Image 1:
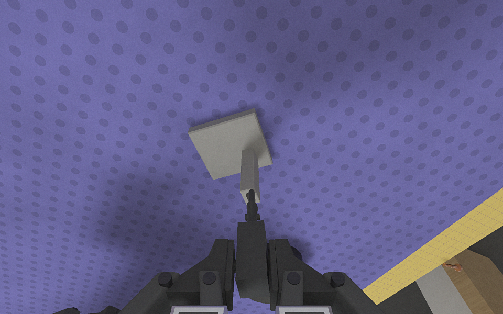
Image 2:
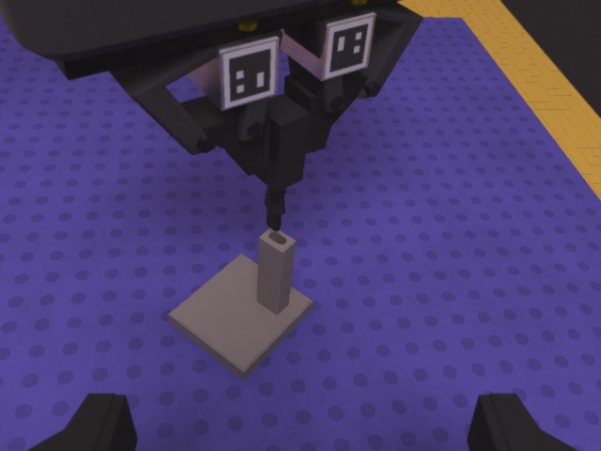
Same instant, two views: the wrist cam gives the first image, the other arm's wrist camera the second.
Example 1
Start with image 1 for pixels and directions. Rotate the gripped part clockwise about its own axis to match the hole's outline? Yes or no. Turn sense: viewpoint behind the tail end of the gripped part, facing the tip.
No

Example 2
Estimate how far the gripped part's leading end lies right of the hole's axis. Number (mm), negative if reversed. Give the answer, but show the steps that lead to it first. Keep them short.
Tip at (251, 193), hole at (250, 197)
Gap along the axis ≈ 2.0 mm
Pushed straight in, it lands at (251, 191)
Its miss has a component of 1.6 px right
Scale that way ≈ 1.87 px/mm
Offset = 1.6 / 1.87 = 0.9 mm
Final answer: 0.9

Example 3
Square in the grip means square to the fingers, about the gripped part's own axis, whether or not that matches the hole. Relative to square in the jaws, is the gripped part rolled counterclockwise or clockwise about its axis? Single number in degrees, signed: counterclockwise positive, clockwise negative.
7

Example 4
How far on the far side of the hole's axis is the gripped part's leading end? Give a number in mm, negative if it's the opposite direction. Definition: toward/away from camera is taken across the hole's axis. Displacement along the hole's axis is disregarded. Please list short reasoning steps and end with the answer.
Image 1: tip at (251, 193), hole at (250, 197)
Image 2: tip at (273, 225), hole at (277, 238)
Let g be the gap along the axis, d the offset away from image 1's camera, and s the offset to the right in image 1
s ≈ 0.9 mm
In image 1 it looks -1.8 mm out along the axis: 0.7 g + 0.72 d = -1.8
In image 2 it looks 4.4 mm out along the axis: 0.69 g - 0.59 d + 0.43 s = 4.4
Solving: g = 2.0 mm, d = -4.5 mm
Final answer: -4.5
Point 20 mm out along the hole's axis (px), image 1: (250, 226)
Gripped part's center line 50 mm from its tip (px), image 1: (253, 286)
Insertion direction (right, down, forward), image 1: [-0.01, -0.58, 0.81]
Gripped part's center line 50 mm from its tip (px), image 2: (281, 111)
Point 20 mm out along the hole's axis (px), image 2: (280, 198)
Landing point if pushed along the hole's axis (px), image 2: (273, 229)
